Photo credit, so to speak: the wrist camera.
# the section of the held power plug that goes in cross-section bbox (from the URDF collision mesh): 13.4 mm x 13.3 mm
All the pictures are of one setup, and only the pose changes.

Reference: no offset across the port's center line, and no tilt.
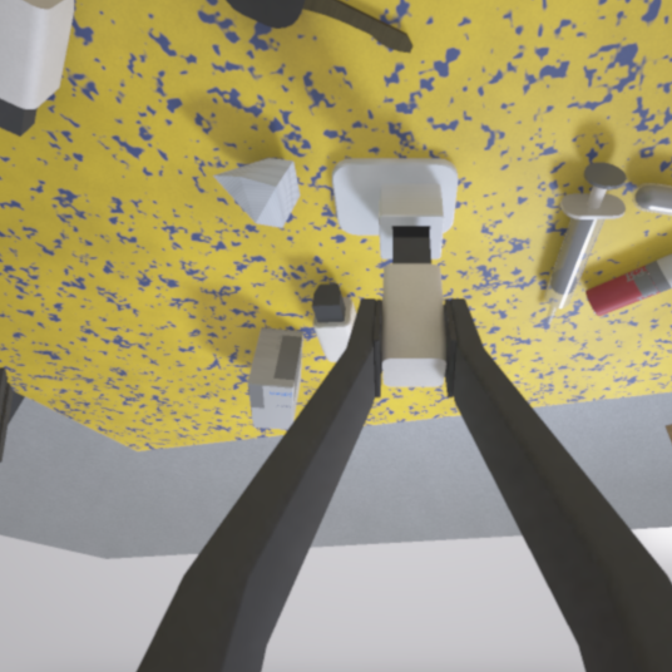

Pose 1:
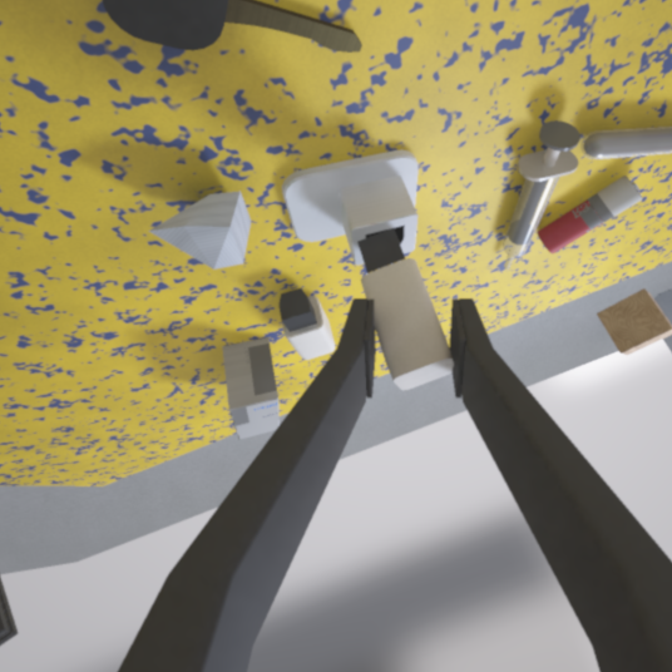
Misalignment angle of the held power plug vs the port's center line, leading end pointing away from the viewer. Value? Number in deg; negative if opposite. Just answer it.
0
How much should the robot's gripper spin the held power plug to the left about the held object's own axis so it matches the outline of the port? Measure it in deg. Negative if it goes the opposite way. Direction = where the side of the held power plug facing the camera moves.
-13
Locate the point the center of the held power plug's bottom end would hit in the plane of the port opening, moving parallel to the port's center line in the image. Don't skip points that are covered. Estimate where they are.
(379, 243)
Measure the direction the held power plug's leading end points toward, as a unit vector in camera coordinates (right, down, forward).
[-0.30, -0.80, 0.52]

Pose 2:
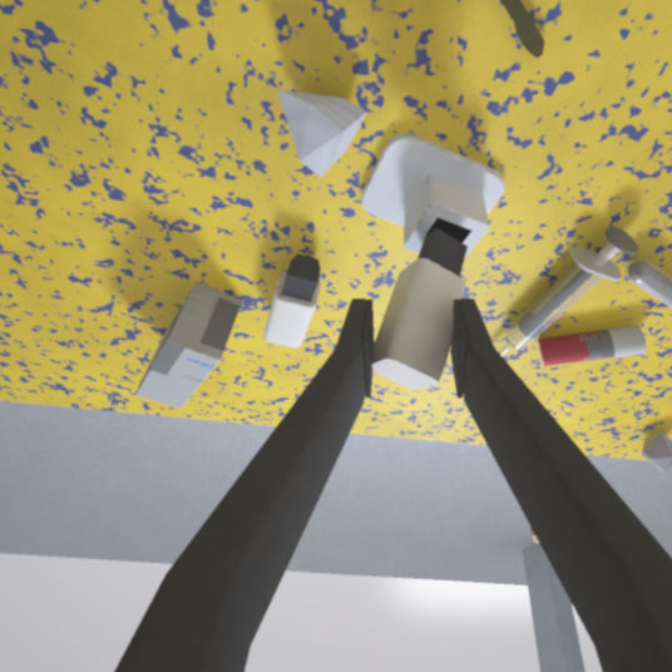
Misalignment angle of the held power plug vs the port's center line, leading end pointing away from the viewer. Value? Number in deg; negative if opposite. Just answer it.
-11
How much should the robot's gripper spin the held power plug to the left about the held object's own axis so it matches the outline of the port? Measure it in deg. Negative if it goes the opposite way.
5
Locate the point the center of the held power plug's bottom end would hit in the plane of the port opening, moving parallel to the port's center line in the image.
(441, 239)
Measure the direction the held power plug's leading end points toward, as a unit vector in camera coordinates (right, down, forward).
[0.29, -0.80, 0.53]

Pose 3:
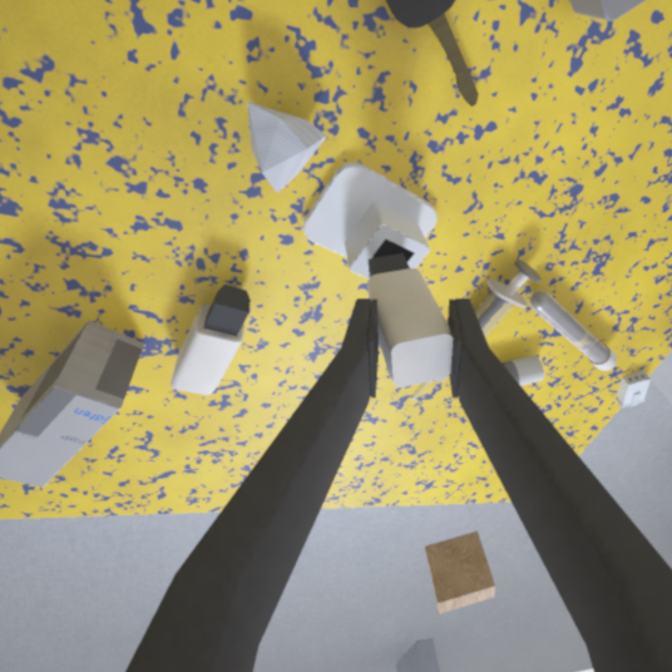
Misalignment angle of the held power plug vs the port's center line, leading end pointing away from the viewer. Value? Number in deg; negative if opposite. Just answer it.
4
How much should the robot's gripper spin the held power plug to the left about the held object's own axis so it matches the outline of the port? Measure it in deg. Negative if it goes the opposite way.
-37
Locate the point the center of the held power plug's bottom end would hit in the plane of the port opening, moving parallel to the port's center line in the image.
(384, 265)
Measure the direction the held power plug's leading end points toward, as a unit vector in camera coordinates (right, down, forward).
[-0.24, -0.48, 0.84]

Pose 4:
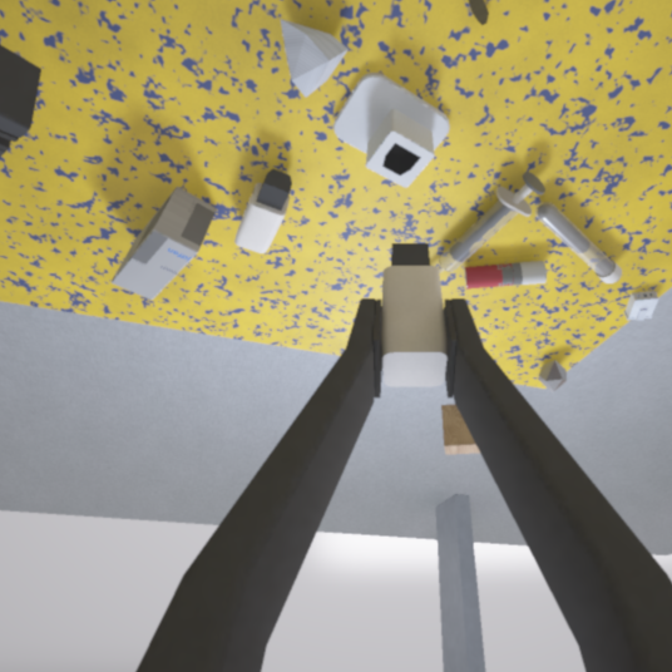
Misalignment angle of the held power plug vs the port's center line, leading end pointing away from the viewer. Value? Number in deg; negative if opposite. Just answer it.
6
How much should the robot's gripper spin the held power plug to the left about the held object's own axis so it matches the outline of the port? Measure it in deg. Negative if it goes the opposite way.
-34
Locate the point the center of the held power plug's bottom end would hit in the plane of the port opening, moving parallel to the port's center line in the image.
(408, 165)
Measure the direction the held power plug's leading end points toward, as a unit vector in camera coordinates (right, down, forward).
[-0.01, -0.66, 0.75]

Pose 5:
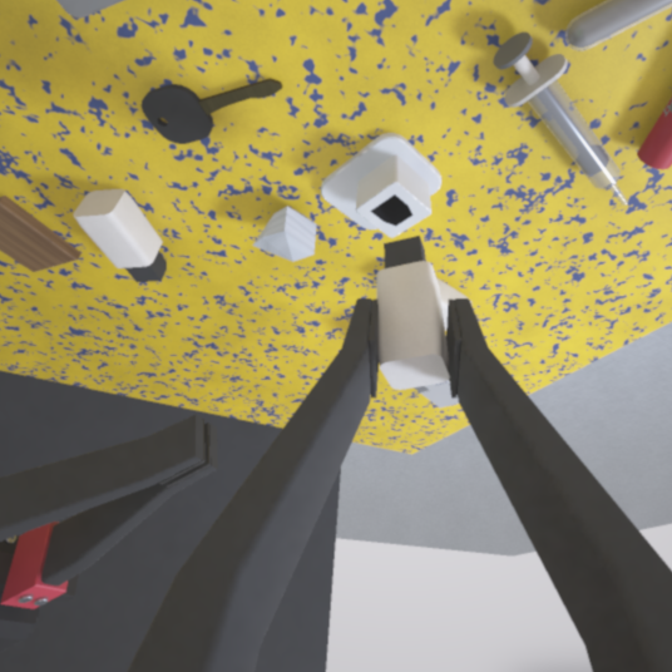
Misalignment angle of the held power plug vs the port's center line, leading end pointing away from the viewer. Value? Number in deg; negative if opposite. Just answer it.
2
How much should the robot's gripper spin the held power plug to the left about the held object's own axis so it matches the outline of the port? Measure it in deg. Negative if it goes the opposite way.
26
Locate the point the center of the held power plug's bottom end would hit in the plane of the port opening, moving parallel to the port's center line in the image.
(405, 200)
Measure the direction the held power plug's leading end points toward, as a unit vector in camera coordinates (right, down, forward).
[-0.05, -0.72, 0.70]
